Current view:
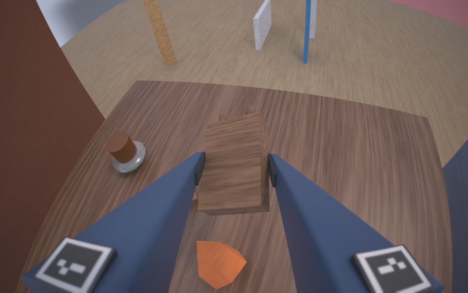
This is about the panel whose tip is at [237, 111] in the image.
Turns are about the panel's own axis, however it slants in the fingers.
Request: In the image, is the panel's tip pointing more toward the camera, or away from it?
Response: away

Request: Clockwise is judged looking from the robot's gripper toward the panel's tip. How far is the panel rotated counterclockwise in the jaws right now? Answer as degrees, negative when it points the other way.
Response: 26

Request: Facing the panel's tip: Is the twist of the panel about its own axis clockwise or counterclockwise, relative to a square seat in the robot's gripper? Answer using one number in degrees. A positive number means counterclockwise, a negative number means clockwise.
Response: -26
